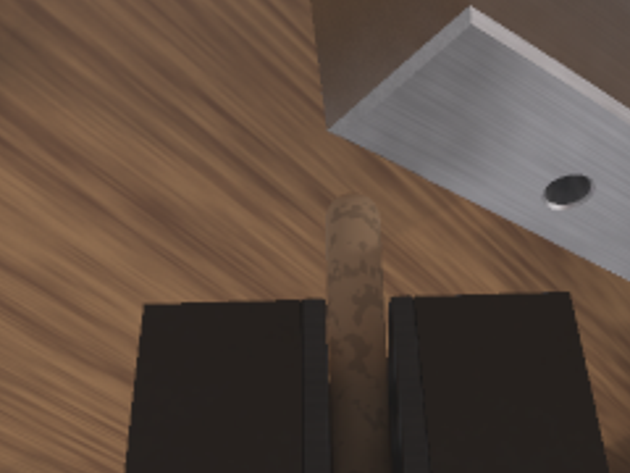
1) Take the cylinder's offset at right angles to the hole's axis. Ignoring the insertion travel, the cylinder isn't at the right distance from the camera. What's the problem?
It's too close to the camera.
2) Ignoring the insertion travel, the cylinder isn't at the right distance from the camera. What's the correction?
Move it farther from the camera.
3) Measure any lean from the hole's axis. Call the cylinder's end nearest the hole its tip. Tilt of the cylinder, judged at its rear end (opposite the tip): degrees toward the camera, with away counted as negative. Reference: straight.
-4°
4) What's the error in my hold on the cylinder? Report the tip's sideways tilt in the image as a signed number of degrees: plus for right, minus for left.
6°
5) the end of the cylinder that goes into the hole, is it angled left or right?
right
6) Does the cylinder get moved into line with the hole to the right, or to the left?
right
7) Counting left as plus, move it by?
-22 mm
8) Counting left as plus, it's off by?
22 mm
